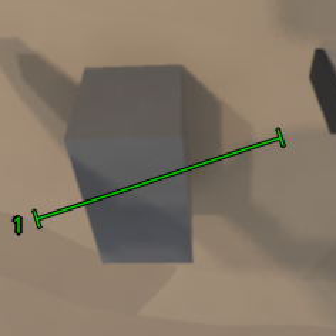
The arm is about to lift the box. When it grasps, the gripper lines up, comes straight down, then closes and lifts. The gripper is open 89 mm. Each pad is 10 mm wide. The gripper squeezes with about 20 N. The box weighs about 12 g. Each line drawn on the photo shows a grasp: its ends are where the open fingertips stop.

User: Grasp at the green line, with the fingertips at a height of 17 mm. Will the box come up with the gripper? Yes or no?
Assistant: Yes
